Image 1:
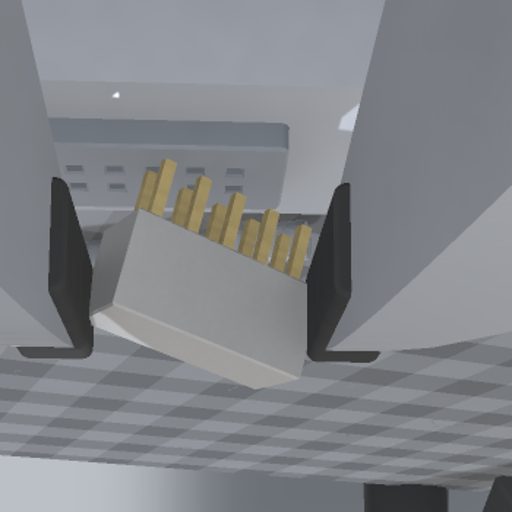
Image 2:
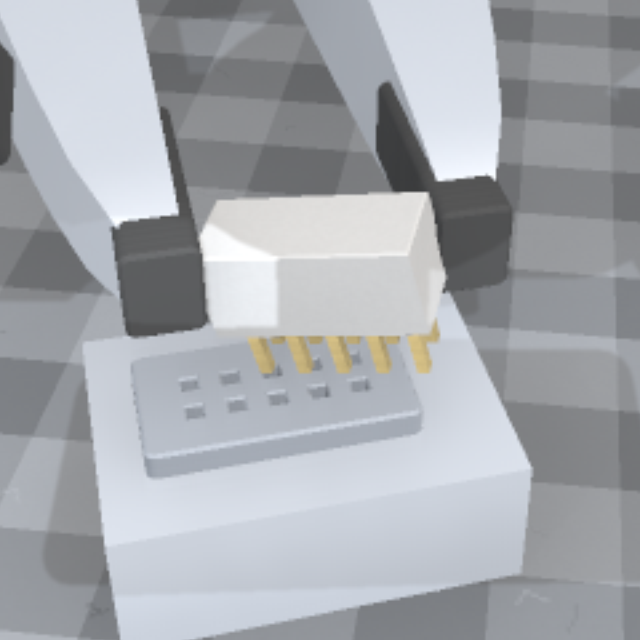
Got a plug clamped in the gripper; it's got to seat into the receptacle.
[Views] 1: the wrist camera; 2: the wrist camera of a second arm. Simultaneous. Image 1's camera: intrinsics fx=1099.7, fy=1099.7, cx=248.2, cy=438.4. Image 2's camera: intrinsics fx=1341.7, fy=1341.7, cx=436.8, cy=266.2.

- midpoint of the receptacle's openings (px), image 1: (155, 180)
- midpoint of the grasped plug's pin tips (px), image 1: (229, 201)
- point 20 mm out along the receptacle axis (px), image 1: (152, 327)
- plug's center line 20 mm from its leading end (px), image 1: (191, 345)
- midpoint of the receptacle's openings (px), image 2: (274, 383)
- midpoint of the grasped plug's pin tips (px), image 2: (350, 353)
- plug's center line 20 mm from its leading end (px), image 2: (308, 229)
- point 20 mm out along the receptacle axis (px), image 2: (267, 252)
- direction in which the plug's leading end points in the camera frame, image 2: [0.20, 0.75, 0.63]
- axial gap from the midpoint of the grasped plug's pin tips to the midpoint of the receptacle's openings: 3 mm
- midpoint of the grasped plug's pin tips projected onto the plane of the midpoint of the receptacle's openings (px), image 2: (350, 371)
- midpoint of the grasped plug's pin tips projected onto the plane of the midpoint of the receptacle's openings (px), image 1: (229, 181)
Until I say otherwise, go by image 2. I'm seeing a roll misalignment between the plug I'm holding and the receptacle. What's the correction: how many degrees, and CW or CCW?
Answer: 27° CCW
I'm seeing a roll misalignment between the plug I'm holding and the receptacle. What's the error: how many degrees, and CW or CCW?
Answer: 27° CW
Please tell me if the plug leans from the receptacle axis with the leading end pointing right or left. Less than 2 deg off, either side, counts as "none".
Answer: right
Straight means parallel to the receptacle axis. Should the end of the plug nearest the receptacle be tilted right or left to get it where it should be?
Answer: left
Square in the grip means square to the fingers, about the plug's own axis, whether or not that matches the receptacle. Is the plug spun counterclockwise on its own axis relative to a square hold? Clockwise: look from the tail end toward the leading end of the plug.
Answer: no
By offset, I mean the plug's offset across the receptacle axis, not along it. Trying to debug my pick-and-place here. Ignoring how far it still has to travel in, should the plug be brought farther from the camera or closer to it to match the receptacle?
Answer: Closer
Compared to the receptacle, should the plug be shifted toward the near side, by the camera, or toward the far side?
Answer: Toward the near side, 2 mm.
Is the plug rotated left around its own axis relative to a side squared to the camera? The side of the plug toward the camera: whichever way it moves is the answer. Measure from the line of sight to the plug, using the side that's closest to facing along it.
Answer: yes
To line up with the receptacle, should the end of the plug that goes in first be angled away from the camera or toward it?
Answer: toward
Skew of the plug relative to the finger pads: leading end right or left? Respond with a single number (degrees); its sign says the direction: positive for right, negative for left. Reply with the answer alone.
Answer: 14
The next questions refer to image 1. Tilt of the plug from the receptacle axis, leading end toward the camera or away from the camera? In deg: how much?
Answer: 0 deg
